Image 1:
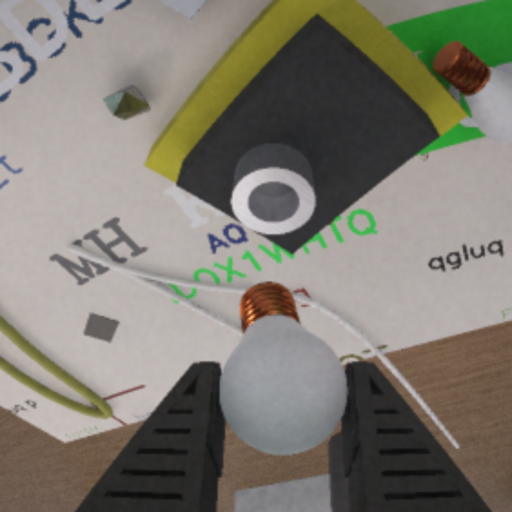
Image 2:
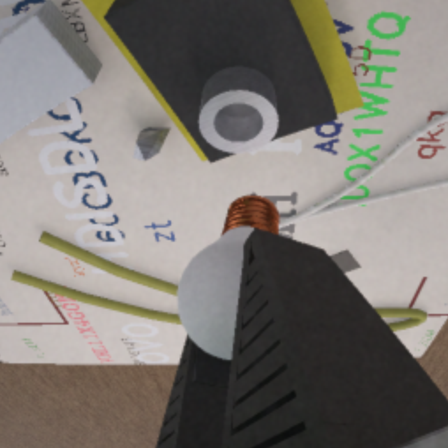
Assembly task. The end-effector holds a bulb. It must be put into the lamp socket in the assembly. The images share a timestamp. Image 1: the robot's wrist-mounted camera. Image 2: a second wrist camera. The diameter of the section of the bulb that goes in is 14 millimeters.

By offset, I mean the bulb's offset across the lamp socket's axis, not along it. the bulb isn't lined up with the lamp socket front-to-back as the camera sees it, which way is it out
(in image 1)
back, away from the camera
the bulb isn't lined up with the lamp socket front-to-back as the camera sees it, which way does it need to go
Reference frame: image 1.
forward, toward the camera
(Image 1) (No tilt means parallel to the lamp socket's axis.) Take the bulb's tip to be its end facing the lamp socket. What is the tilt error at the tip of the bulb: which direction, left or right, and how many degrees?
Left, 7°
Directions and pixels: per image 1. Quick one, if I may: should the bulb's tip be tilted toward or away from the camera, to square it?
Toward
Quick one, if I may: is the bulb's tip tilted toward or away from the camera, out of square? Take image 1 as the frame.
Away
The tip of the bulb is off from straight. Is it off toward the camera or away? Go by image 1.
away
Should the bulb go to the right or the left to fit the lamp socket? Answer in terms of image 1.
It should go to the right.
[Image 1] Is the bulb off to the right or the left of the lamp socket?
It's off to the left.
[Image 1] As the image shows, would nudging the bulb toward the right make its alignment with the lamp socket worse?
No
